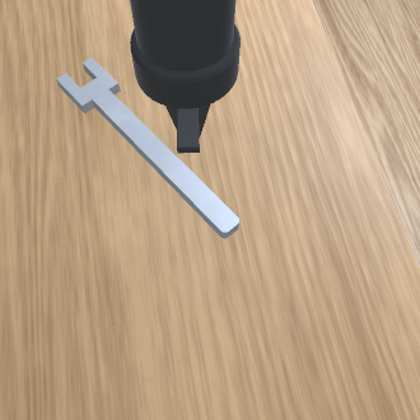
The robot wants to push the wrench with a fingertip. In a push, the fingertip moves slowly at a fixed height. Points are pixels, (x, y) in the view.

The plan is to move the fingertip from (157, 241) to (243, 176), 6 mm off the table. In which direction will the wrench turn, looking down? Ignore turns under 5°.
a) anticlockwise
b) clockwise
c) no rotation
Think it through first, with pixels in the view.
In the view, it goes mostly right.
The center of mass is at (140, 137).
The push's line passes below the center of mass.
Pushing right, below the center of mass, turns it counterclockwise.
Answer: a
